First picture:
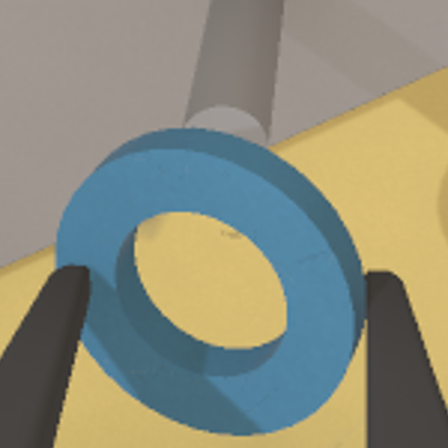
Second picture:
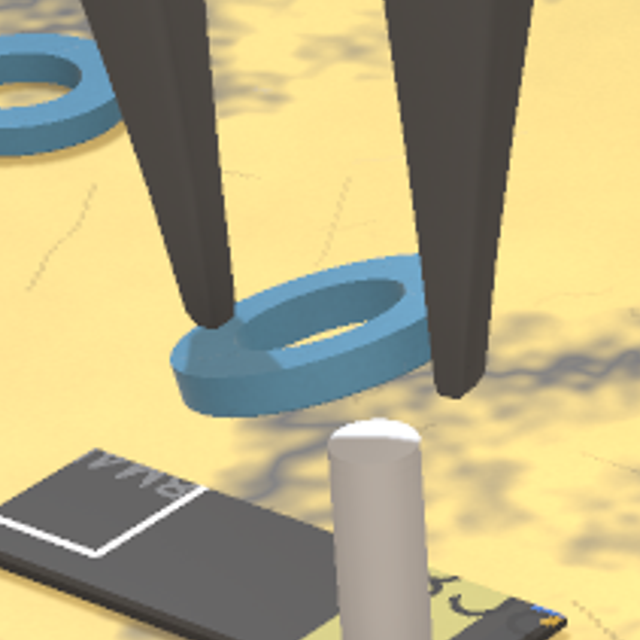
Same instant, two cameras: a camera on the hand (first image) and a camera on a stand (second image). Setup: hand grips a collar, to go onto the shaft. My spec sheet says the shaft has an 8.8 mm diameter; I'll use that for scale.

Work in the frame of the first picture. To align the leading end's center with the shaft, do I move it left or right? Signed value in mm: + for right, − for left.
-1.2
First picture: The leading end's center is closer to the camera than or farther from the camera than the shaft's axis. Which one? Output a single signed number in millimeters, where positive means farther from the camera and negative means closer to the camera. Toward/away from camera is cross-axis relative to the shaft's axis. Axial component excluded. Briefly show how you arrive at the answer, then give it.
The first picture: leading end at (216, 268), shaft at (223, 146)
The second picture: leading end at (332, 355), shaft at (373, 441)
Let g be the gap along the axis, d the offset away from the first picture's camera, and s the offset to the right in the first picture
s ≈ 1.2 mm
In the first picture it looks 10.9 mm out along the axis: 0.52 g + 0.86 d - 0.01 s = 10.9
In the second picture it looks 8.3 mm out along the axis: 0.88 g - 0.33 d - 0.35 s = 8.3
Solving: g = 12.0 mm, d = 5.5 mm
Final answer: +5.5
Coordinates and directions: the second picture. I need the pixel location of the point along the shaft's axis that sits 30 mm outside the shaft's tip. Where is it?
(354, 156)
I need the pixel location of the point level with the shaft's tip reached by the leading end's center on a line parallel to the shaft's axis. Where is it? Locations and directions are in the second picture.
(340, 467)
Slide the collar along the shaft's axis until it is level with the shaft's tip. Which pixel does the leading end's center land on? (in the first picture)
(227, 196)
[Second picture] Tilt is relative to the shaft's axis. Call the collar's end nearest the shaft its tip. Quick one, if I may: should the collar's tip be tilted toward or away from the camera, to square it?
Away
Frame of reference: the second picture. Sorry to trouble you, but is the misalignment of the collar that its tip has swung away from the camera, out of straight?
No
